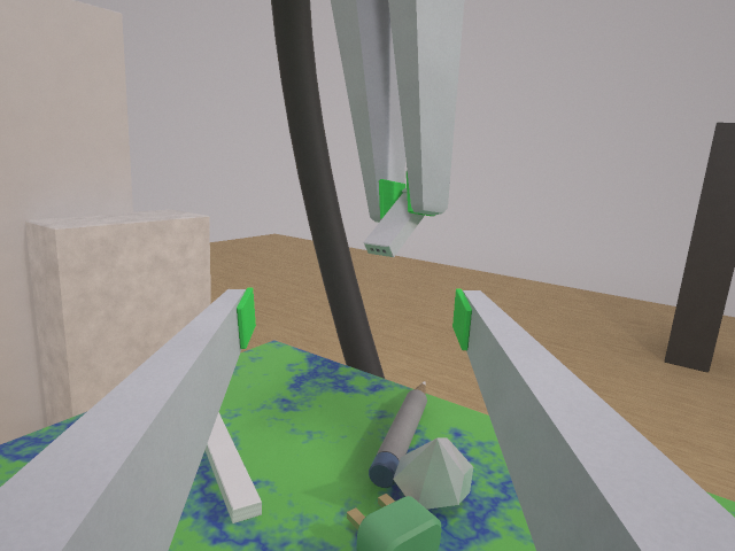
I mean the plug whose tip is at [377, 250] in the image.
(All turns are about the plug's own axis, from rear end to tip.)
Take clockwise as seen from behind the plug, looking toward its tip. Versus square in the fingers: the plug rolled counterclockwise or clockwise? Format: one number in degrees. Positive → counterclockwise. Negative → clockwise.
+16.5
